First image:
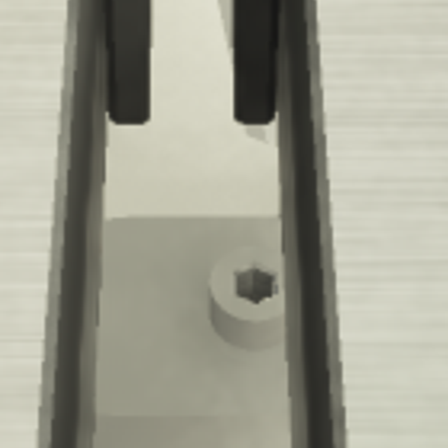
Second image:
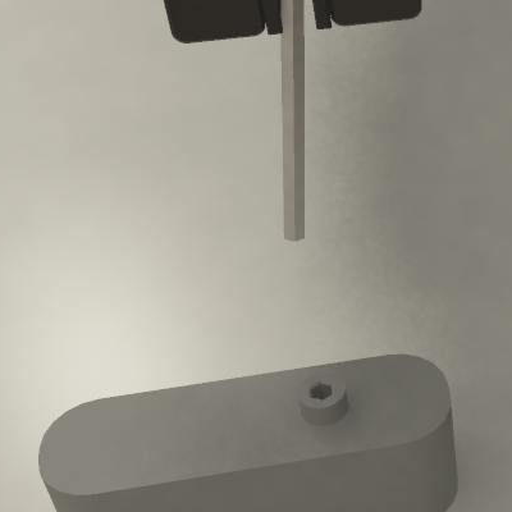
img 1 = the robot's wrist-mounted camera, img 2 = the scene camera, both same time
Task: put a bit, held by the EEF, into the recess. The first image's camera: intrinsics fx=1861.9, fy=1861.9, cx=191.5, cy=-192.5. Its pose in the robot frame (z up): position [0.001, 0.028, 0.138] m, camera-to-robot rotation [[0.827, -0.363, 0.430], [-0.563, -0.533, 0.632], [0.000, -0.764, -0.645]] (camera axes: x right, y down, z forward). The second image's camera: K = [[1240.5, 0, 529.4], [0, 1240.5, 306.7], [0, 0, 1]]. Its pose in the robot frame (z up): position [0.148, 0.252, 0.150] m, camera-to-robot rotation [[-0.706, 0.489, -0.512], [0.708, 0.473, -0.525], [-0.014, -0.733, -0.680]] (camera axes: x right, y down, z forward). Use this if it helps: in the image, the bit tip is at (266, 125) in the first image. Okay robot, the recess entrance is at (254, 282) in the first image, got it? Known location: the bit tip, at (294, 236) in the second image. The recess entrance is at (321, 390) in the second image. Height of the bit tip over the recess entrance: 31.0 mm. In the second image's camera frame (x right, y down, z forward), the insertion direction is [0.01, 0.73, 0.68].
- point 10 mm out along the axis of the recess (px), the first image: (257, 218)
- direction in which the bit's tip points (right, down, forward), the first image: [0.14, 0.68, 0.72]
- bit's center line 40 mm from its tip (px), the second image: (292, 10)
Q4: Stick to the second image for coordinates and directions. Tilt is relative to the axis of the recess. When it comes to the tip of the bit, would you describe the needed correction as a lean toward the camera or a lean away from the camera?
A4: Away
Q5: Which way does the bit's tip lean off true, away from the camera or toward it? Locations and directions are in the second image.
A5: Toward
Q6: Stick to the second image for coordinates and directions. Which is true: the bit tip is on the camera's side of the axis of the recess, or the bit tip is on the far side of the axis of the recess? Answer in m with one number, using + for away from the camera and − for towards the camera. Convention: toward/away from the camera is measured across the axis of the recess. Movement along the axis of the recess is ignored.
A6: +0.0065
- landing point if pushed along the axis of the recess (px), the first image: (258, 340)
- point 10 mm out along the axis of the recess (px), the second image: (314, 351)
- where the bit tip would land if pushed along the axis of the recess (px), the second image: (318, 365)
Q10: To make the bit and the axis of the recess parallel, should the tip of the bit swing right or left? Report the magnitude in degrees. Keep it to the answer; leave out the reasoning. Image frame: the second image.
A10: right, 8°
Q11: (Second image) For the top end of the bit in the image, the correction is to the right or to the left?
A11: left
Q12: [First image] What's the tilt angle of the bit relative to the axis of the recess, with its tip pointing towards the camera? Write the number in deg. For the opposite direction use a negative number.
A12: -7
